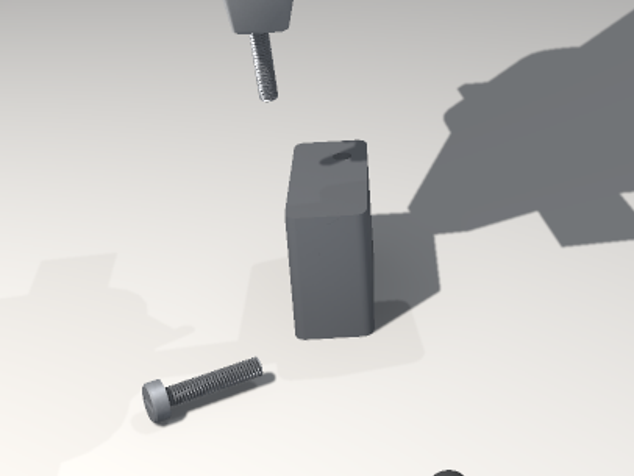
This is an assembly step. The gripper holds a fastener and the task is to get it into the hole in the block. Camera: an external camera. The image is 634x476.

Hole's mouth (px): (342, 156)
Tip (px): (268, 97)
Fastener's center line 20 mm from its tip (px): (260, 40)
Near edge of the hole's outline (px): (342, 159)
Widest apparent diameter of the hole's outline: 19 px
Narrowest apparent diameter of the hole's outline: 7 px
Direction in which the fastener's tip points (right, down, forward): [0.07, 0.86, 0.50]
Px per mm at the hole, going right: 3.0
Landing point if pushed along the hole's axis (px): (277, 188)

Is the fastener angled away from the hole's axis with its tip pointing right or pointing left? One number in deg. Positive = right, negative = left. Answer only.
2.7

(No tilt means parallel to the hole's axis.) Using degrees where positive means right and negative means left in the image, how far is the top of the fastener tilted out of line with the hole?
-2.7°

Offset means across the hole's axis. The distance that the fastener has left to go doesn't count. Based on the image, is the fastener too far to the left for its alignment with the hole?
Yes

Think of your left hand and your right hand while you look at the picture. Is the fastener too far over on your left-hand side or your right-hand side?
It's too far over on the left-hand side.

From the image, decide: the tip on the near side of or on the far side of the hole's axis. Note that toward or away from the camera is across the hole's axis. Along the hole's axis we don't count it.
Near side

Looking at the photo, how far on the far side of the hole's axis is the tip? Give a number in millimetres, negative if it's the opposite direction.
-21

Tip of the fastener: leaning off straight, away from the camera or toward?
Away

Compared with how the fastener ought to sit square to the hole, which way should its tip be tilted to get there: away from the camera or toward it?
Toward it
